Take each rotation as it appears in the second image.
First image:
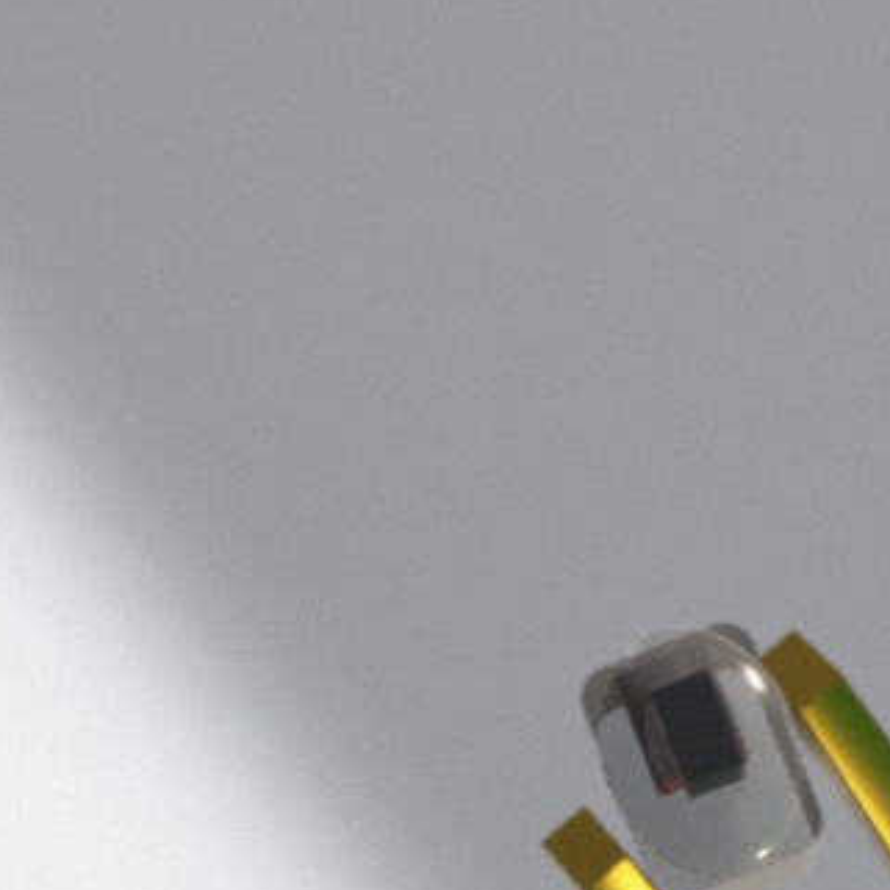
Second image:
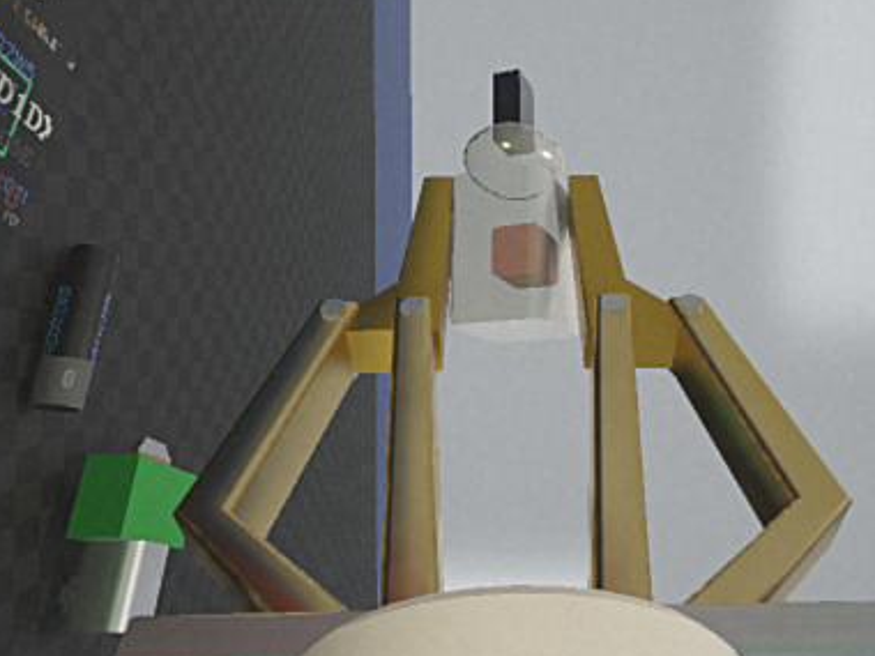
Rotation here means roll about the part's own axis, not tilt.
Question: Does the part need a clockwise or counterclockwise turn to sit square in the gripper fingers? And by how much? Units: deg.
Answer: 19 degrees clockwise

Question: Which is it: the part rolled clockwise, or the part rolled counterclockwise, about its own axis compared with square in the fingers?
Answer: counterclockwise

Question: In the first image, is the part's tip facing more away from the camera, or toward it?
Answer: toward
